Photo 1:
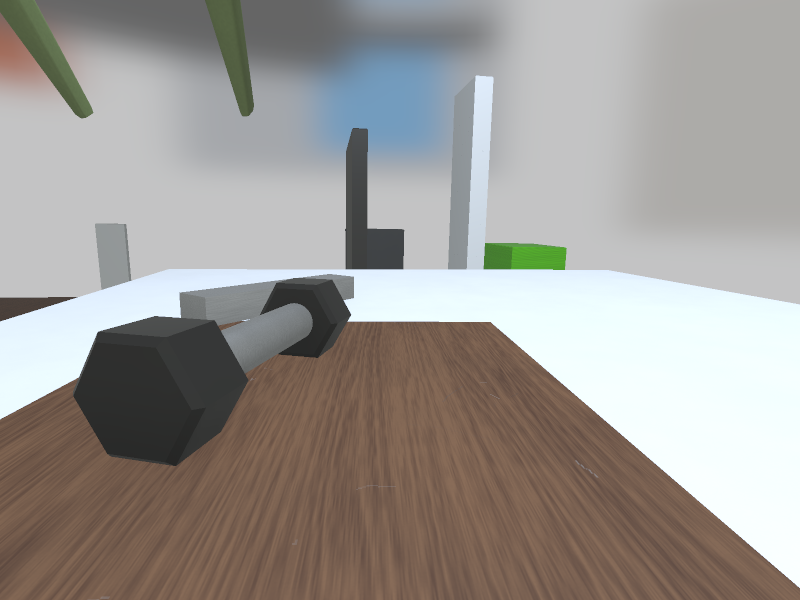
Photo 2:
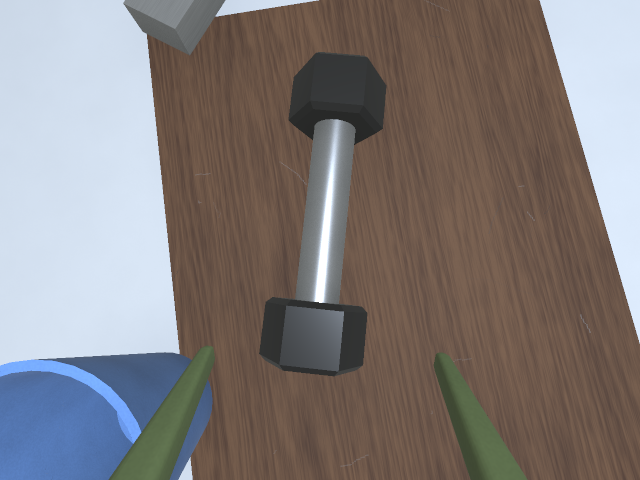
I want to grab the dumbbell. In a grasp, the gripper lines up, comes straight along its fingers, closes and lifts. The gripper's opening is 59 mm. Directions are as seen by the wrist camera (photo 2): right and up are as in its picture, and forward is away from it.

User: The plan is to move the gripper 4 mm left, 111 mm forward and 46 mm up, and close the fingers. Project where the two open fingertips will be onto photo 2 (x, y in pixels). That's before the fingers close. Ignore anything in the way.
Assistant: (263, 212) and (366, 215)

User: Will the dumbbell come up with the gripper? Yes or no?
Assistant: Yes
